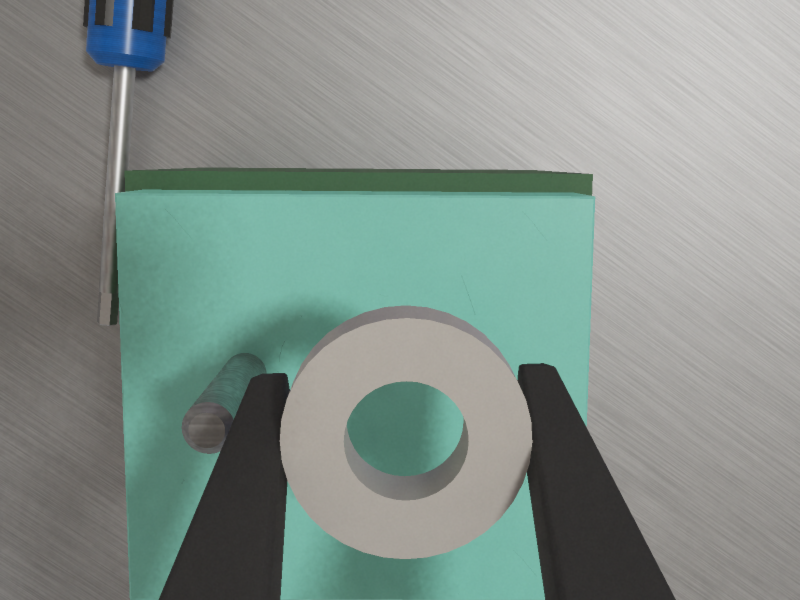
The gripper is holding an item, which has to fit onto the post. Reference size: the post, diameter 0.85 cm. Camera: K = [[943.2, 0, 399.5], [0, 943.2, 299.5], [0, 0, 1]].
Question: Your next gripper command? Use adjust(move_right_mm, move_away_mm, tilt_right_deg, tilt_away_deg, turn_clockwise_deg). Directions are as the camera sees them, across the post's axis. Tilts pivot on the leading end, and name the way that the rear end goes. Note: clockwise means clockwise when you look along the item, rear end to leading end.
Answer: adjust(-28.2, 13.4, -1, -2, 0)
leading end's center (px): (405, 420)
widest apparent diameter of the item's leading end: 236 px
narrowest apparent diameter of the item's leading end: 224 px
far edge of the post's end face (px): (201, 447)
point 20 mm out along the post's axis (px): (178, 472)
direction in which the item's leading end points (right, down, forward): [-0.01, -0.19, 0.98]
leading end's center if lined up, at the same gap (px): (195, 446)
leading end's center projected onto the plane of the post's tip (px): (404, 405)
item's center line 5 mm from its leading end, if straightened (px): (405, 430)
